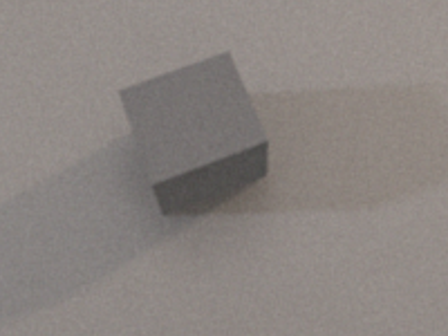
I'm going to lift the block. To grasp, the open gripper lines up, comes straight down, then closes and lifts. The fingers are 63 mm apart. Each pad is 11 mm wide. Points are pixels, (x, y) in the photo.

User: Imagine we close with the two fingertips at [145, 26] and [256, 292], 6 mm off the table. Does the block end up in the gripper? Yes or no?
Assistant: Yes
